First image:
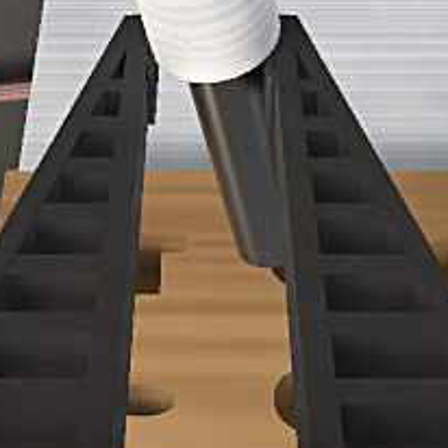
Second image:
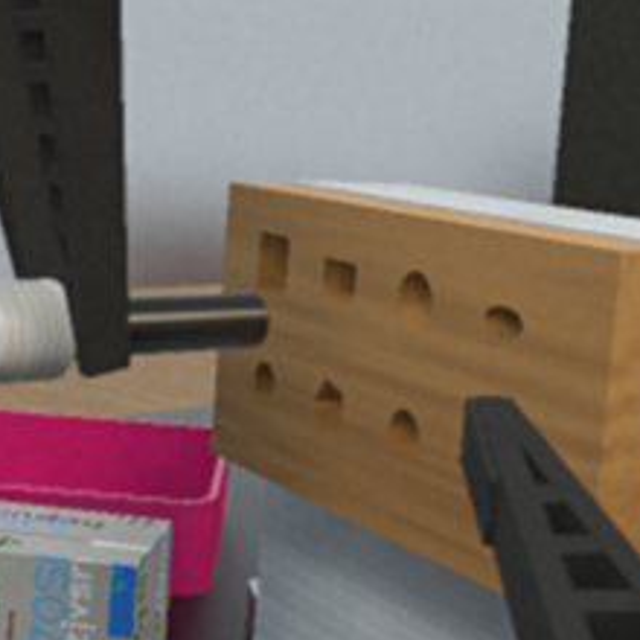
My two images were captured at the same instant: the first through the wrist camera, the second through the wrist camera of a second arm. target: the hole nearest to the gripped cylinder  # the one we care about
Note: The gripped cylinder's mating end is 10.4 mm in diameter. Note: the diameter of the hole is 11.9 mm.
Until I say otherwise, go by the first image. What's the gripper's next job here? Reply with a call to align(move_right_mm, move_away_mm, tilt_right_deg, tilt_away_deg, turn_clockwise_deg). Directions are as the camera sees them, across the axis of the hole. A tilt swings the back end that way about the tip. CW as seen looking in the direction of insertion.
align(7.9, -1.8, 11, 1, 0)
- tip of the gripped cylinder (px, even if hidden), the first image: (270, 244)
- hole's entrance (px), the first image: (307, 399)
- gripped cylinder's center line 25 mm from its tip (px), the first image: (242, 138)
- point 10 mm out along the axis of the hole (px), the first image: (310, 368)
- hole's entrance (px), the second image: (414, 299)
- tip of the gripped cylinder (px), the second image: (256, 320)
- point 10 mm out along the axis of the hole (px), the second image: (372, 300)
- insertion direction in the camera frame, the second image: [0.89, 0.01, 0.46]
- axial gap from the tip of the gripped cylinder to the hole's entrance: 40.5 mm
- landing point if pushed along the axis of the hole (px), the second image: (435, 319)
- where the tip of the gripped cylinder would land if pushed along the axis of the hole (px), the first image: (263, 385)
